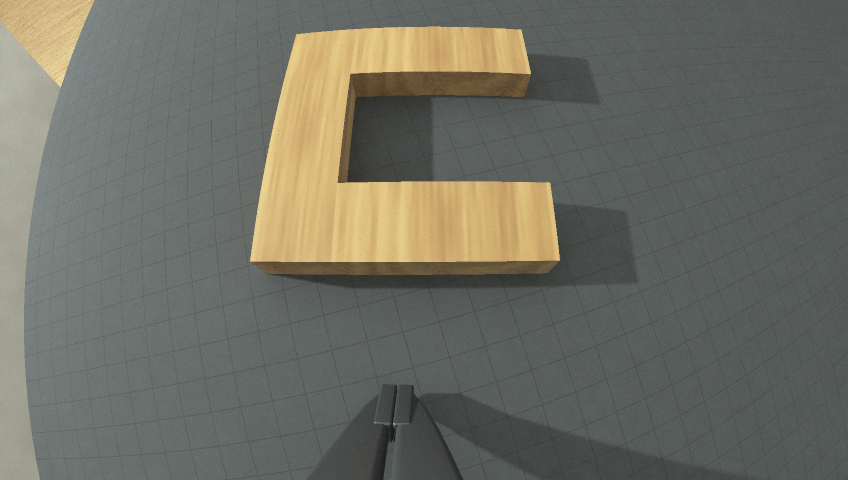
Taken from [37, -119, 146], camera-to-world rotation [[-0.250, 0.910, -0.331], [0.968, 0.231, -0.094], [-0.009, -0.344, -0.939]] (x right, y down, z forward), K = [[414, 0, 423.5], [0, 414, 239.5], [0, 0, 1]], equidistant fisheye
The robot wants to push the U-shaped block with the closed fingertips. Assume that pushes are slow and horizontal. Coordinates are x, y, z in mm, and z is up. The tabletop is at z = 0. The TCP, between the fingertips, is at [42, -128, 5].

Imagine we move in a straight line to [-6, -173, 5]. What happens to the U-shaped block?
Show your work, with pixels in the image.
The push goes from [397, 393] to [314, 233].
In the image, it goes mostly up.
The center of mass is at [386, 133]. Projected to the push's height, it's at [387, 137].
The push's line passes left of the center of mass.
Pushing up, left of the center of mass, turns it clockwise.
Answer: It slides, and turns clockwise by about 10° (seen from above).

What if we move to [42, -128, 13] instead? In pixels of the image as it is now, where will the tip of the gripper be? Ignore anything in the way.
[395, 393]

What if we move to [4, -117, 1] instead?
[454, 298]
